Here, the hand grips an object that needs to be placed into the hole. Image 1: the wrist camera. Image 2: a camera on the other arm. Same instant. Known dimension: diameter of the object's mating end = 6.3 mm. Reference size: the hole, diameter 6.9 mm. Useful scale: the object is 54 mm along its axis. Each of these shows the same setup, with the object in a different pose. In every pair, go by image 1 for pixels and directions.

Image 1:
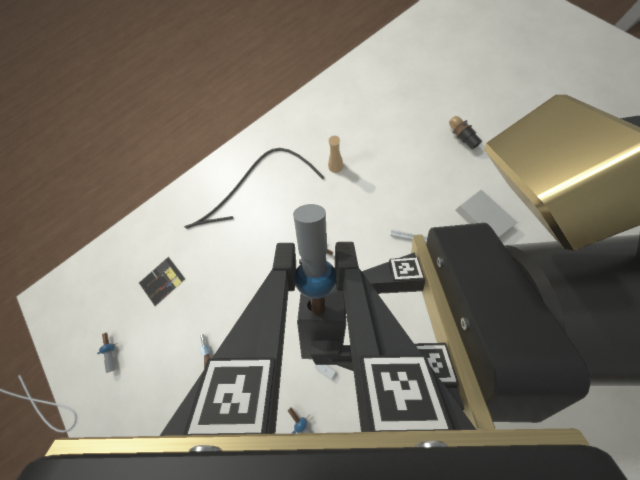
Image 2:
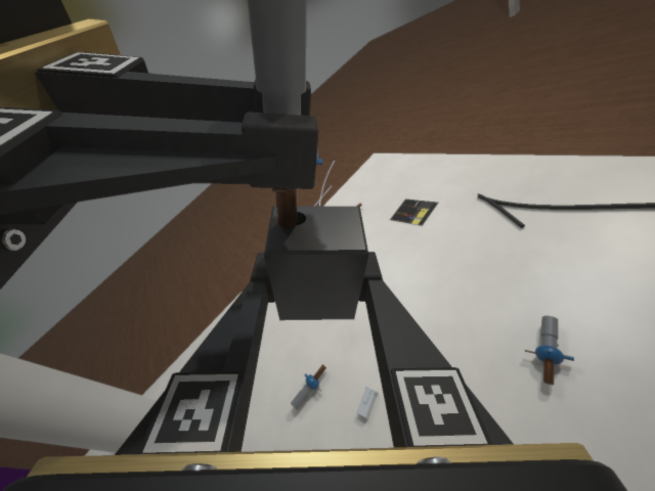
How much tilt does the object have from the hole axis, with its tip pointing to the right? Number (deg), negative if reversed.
3.0

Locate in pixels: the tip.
(318, 309)

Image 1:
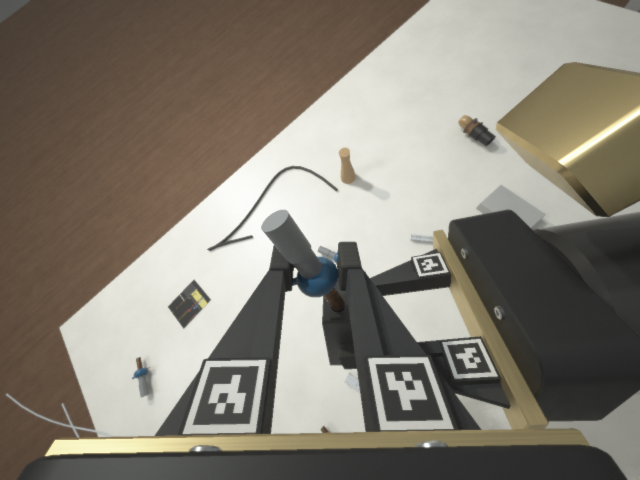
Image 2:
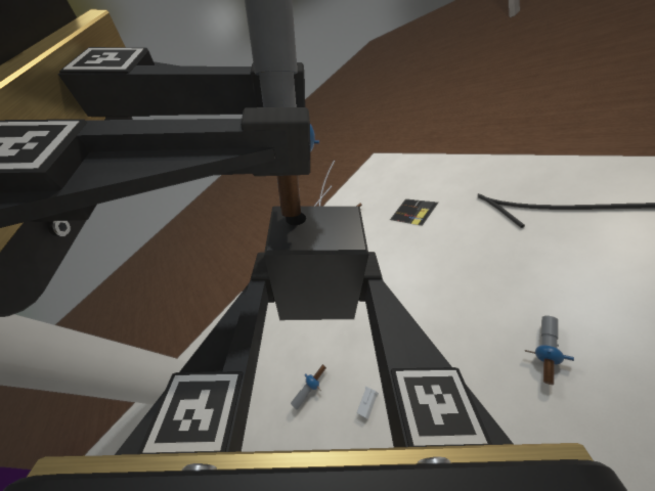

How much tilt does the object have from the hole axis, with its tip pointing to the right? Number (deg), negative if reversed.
19.6

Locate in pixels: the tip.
(338, 305)

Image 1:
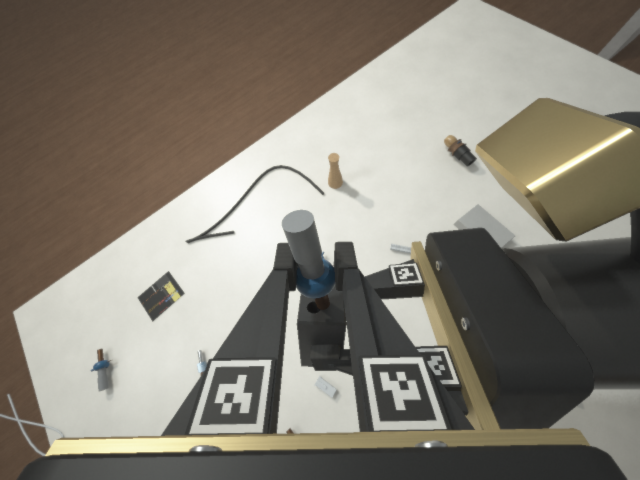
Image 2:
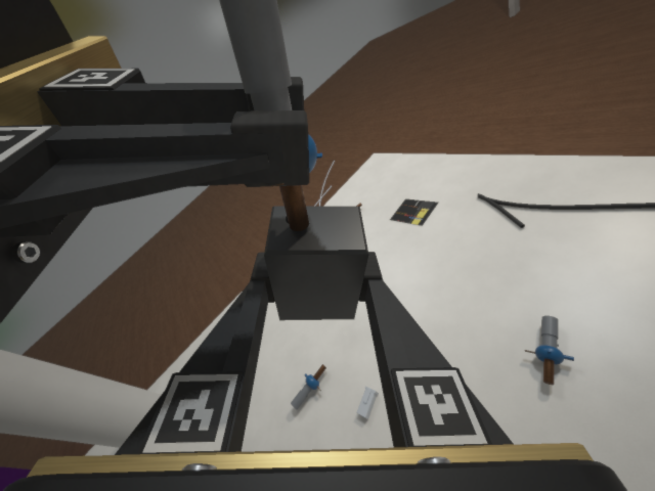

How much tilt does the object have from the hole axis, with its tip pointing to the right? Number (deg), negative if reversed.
9.4

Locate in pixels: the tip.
(323, 304)

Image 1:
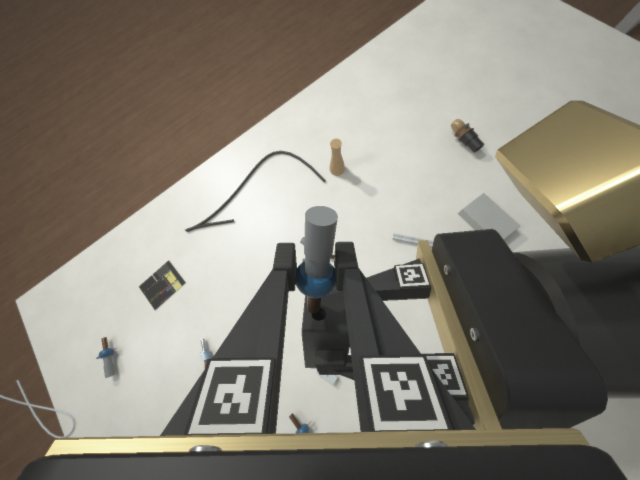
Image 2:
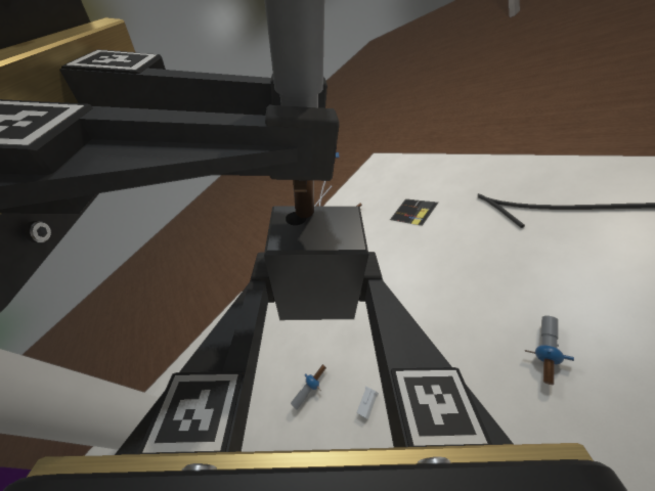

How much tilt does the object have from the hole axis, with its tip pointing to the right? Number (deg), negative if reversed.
-3.8

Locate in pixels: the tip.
(313, 307)
